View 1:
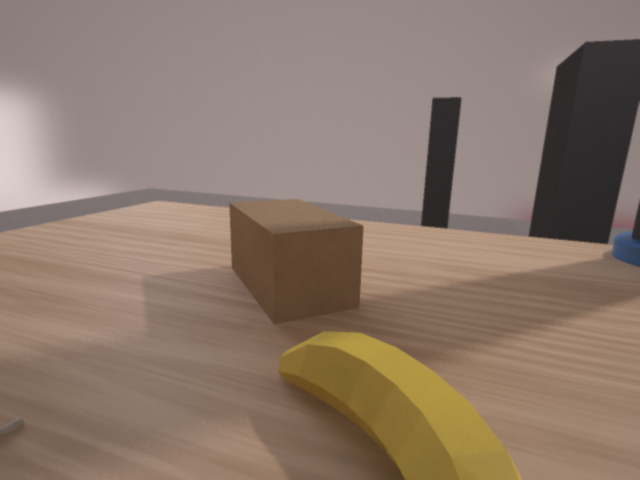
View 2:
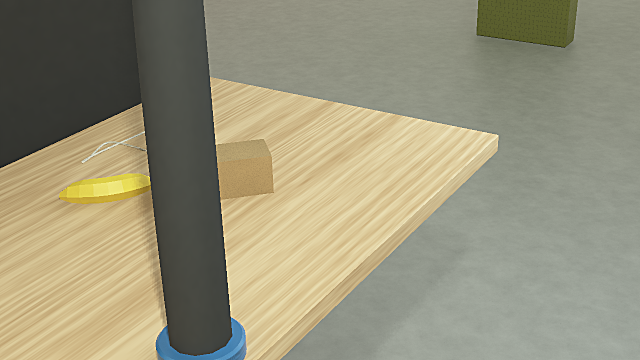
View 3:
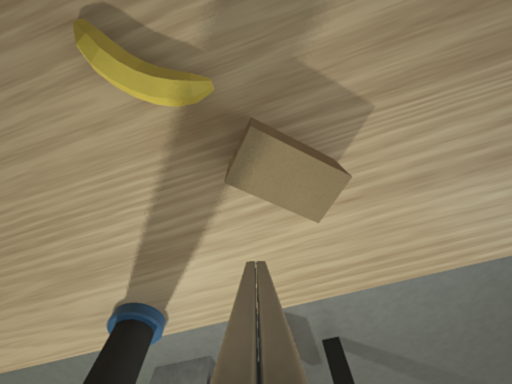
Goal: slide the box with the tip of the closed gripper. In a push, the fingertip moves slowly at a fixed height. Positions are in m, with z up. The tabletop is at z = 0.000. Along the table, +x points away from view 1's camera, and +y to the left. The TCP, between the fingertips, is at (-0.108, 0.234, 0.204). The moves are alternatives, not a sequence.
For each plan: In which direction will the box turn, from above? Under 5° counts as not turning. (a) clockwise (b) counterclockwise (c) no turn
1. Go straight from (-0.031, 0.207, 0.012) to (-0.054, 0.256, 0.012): b
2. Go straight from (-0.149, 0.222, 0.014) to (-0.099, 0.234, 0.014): c
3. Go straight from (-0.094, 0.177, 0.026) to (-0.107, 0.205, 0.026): a
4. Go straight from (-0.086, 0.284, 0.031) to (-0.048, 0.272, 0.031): a
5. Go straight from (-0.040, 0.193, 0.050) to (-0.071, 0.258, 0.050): c
